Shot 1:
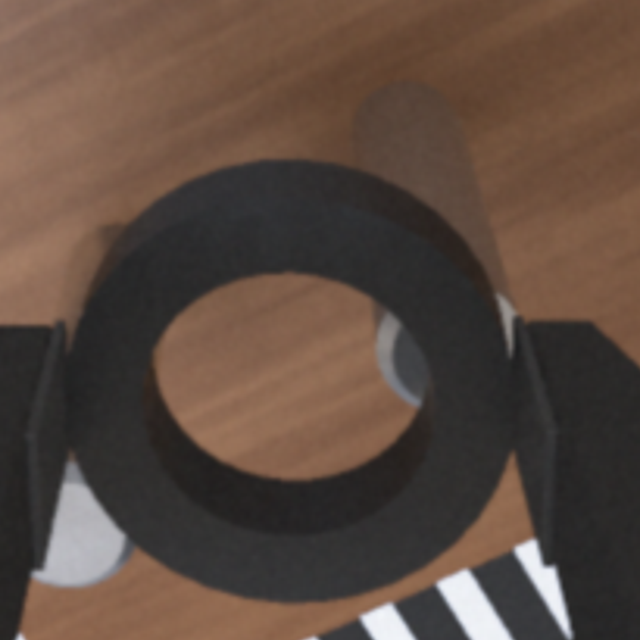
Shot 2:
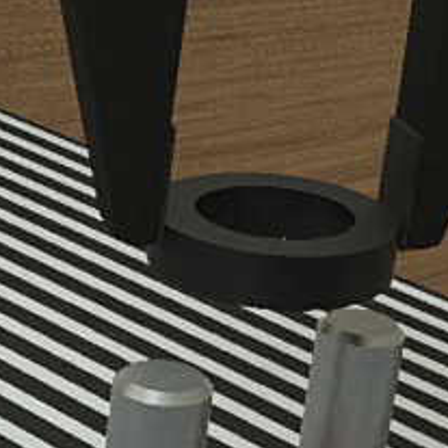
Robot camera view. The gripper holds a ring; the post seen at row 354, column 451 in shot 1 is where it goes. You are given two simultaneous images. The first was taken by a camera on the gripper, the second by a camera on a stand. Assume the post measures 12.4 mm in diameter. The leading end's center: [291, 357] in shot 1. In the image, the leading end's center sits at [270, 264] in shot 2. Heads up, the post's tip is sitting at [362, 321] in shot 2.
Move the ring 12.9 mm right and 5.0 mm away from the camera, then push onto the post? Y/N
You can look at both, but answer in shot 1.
No. Swing the ring's back end 2.3 degrees right, pivoting on its leading end. Then make that move, and push it straight on.

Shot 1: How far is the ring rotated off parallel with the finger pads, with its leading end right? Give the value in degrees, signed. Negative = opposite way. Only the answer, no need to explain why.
2.3
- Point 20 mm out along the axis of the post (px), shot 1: [480, 491]
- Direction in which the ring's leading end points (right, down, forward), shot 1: [0.06, -0.26, 0.96]
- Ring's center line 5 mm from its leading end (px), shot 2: [273, 230]
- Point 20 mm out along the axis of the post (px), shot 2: [384, 185]
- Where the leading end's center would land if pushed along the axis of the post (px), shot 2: [263, 311]
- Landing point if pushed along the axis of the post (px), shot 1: [290, 315]

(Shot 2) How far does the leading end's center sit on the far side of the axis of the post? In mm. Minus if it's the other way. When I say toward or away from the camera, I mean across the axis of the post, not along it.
-1.8

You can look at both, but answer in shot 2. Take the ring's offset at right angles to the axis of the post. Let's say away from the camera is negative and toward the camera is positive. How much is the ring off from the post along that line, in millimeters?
+1.8 mm
